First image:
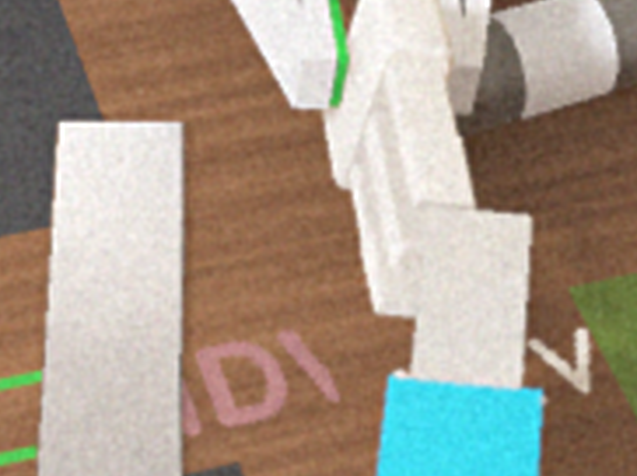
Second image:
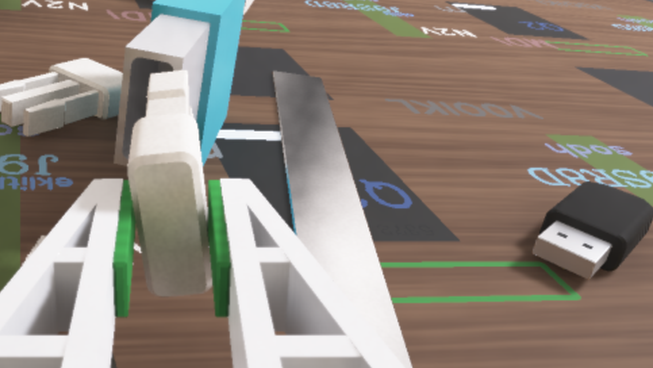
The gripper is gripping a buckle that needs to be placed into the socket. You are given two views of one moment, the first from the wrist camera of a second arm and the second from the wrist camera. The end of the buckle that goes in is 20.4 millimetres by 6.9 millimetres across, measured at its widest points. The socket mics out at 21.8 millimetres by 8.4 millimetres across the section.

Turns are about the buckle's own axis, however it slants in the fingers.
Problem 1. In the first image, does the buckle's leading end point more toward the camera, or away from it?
Toward
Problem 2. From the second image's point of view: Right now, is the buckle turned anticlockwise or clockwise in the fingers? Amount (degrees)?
Anticlockwise, 7°
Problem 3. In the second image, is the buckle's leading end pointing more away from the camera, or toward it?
Away
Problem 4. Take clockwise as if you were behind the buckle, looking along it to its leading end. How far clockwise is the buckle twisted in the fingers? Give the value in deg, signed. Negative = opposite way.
-7
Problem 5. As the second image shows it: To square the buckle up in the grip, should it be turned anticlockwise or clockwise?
Clockwise
